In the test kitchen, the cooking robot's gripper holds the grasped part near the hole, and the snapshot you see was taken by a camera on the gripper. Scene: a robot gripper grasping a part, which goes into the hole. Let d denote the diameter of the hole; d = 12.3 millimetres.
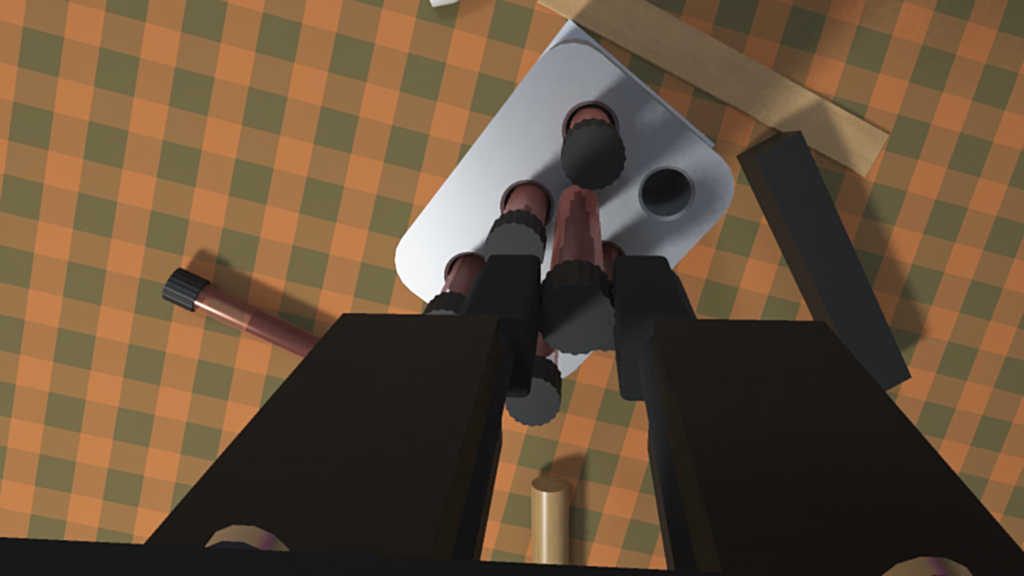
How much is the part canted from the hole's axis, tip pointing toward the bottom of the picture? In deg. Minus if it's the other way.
-2

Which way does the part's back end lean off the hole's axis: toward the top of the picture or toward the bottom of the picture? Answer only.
down

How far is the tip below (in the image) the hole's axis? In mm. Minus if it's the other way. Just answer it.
2.2

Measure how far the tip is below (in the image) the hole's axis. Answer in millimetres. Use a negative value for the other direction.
2.2

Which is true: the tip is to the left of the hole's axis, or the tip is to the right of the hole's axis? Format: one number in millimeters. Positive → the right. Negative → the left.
-21.8

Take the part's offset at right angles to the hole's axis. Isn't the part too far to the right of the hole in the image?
No

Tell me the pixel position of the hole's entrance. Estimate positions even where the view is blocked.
(666, 193)

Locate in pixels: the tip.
(578, 203)

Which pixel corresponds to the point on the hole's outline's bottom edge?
(664, 217)

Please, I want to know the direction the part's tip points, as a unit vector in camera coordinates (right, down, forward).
[0.09, -0.39, 0.92]

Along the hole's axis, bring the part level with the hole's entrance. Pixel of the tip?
(578, 200)

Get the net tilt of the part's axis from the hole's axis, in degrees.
2°

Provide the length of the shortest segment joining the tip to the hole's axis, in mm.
22.0 mm
